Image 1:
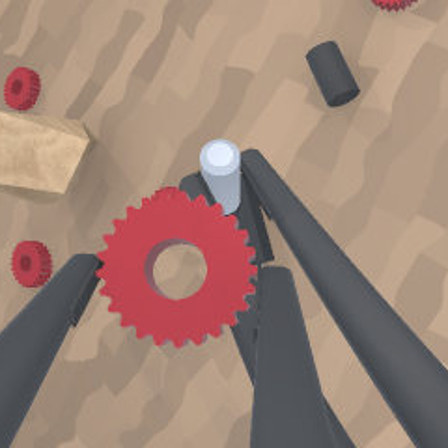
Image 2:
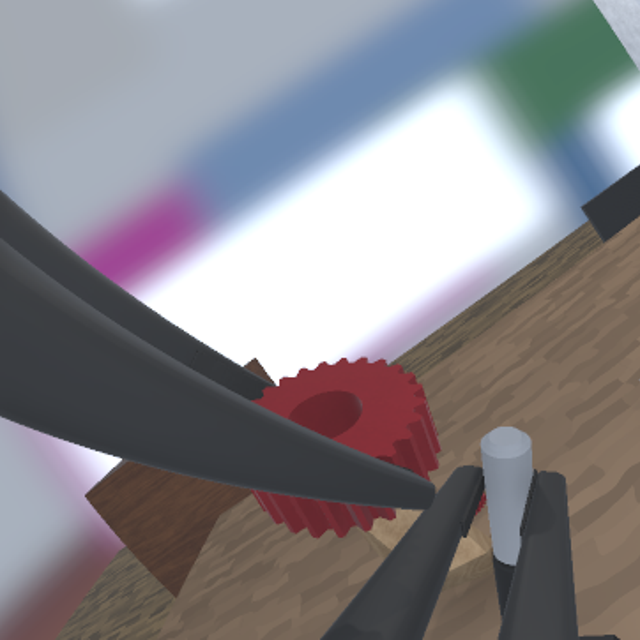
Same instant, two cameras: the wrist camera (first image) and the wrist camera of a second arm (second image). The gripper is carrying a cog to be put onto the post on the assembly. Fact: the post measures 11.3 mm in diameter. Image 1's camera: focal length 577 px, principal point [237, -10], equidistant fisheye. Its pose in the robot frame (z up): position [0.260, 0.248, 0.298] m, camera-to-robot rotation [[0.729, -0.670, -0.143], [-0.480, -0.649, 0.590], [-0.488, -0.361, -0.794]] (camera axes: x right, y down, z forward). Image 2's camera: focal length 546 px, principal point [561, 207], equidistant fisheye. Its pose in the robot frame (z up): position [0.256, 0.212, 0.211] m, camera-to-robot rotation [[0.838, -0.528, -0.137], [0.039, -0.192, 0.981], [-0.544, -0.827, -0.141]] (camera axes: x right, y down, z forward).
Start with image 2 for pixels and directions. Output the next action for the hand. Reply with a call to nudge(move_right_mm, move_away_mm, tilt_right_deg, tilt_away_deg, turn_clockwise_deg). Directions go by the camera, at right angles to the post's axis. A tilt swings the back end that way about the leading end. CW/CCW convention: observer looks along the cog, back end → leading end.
nudge(32.1, 18.3, 7, 4, 0)
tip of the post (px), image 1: [219, 154]
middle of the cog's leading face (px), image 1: [182, 272]
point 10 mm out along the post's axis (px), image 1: [218, 139]
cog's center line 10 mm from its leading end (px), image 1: [175, 269]
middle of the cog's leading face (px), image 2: [345, 462]
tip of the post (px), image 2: [505, 435]
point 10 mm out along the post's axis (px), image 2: [502, 399]
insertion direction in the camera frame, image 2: [0.01, 0.97, 0.23]
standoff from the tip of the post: 12.3 mm
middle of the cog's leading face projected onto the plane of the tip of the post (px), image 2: [359, 510]
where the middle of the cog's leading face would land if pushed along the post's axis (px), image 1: [186, 281]
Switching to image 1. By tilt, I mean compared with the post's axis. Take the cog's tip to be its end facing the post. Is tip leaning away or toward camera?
away
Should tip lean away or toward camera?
toward
